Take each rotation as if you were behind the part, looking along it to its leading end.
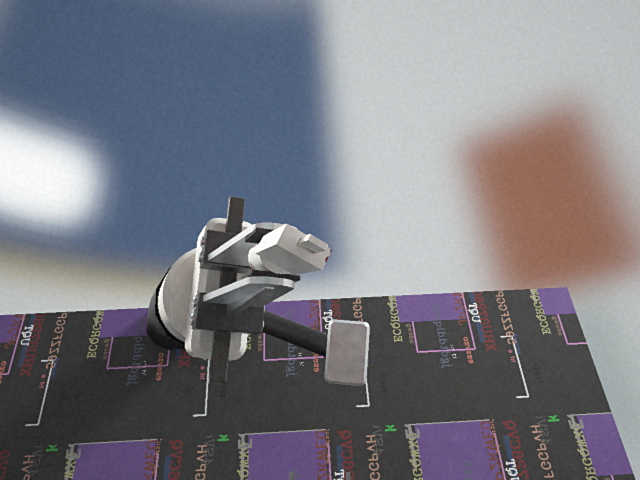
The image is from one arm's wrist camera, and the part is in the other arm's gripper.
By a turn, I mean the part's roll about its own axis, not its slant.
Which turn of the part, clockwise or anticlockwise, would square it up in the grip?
Clockwise
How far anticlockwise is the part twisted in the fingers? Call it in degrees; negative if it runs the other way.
21
